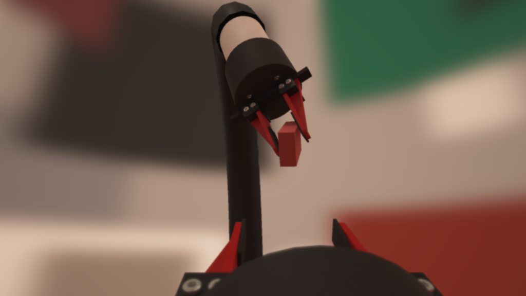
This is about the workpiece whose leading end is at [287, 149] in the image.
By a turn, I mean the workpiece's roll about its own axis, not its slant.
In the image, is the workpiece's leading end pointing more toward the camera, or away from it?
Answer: toward
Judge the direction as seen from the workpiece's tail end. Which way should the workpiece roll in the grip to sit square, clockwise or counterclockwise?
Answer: clockwise
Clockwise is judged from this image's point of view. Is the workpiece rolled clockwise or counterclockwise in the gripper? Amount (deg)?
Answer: 29 degrees clockwise
